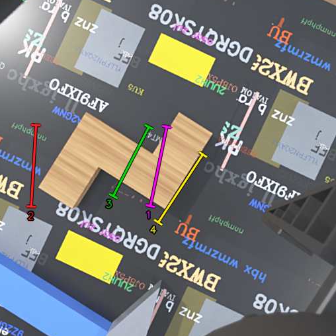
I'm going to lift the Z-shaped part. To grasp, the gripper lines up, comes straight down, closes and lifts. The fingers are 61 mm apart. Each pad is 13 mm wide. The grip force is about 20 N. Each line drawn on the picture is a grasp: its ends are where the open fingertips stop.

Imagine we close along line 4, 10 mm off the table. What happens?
A finger hits the Z-shaped part on the way in.
